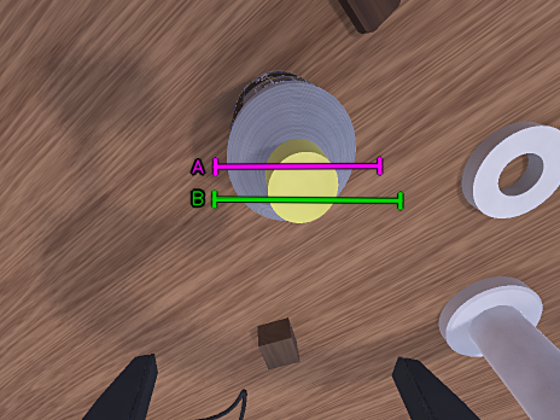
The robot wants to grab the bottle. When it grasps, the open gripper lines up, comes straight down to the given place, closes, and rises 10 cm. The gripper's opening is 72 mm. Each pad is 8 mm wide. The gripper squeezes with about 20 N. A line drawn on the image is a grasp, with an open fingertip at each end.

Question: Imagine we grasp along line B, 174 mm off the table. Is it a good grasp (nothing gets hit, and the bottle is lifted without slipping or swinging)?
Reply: No.
